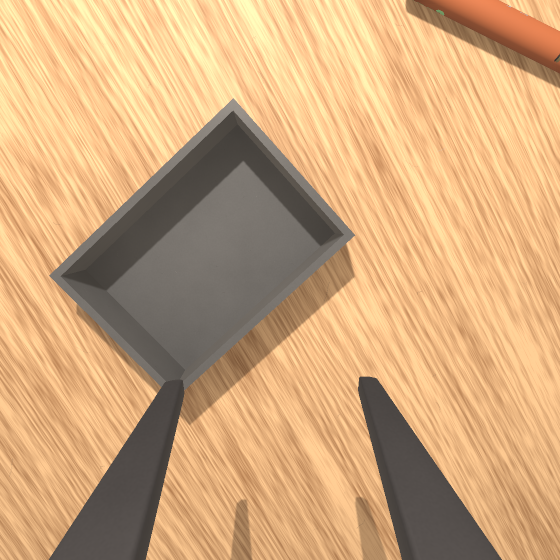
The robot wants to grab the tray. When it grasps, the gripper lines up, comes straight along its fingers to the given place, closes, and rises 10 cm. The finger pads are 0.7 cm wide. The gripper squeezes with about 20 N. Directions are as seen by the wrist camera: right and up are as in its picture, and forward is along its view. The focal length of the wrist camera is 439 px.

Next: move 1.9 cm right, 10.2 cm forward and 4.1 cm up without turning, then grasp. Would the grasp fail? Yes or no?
No

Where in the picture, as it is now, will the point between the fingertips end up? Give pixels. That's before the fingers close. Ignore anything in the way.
(310, 263)

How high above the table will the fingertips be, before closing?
1.6 cm

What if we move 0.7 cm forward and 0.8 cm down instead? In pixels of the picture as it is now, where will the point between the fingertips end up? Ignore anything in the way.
(271, 404)

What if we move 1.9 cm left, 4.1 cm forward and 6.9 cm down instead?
(226, 535)
